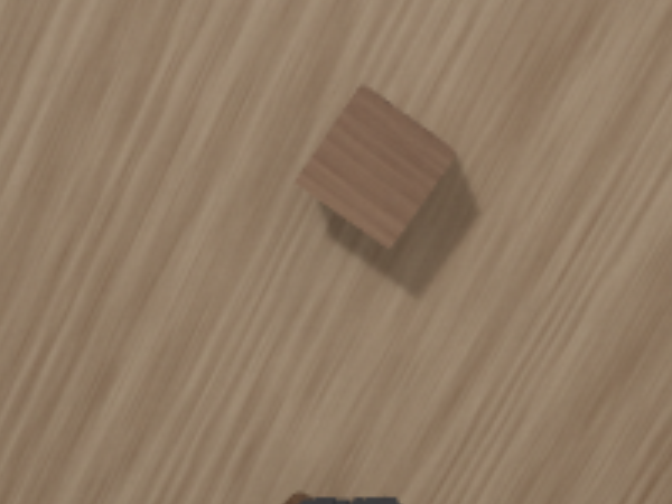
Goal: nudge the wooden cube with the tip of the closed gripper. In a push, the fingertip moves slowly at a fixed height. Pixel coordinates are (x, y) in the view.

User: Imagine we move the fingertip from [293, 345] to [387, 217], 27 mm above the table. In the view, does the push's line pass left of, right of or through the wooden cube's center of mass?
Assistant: Right of it

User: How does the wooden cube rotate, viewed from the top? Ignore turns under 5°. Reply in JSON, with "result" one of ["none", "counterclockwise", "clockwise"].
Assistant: {"result": "counterclockwise"}
